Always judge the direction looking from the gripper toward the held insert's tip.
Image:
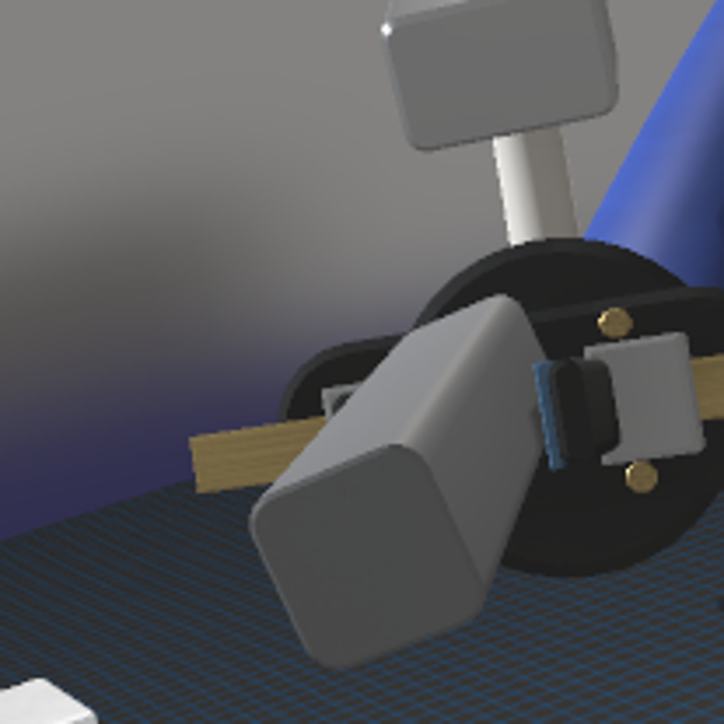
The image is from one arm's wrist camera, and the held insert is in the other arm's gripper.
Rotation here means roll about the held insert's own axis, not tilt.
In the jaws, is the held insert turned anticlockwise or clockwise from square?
clockwise
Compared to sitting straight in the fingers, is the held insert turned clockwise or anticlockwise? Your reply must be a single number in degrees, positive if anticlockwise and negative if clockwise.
-14.2
